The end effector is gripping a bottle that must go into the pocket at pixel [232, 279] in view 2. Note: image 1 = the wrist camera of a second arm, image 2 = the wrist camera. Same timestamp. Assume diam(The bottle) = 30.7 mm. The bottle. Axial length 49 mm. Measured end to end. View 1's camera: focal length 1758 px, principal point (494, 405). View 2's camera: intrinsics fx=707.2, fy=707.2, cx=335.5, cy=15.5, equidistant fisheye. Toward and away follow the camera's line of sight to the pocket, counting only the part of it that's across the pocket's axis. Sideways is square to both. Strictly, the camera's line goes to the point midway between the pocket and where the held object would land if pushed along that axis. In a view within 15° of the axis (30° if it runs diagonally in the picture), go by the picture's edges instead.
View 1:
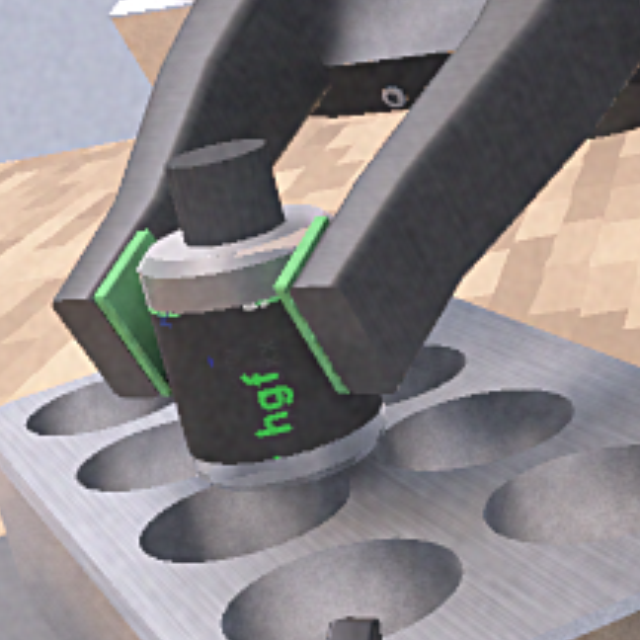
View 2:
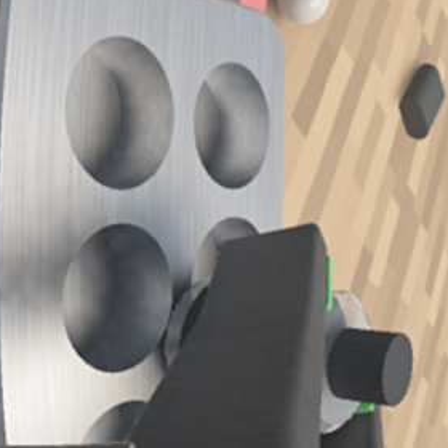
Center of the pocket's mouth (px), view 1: (245, 513)
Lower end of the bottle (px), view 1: (293, 455)
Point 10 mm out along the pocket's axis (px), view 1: (228, 451)
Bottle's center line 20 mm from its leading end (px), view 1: (262, 335)
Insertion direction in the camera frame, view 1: [0.20, 0.92, 0.33]
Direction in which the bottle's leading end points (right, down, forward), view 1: [0.20, 0.92, 0.33]
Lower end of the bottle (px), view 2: (203, 339)
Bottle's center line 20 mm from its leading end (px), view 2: (276, 352)
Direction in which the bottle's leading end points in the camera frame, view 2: [-0.88, 0.10, 0.47]
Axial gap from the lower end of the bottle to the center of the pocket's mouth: 1 mm
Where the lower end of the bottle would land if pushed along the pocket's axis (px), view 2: (199, 338)
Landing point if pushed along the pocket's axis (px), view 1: (295, 462)
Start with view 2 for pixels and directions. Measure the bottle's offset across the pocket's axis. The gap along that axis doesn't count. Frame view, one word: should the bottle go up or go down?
up
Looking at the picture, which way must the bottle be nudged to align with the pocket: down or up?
Up
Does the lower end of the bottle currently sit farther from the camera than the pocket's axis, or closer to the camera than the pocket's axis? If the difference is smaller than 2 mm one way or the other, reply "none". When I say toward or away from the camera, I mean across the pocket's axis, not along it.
Closer
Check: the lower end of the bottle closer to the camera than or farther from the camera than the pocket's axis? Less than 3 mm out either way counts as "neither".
Closer
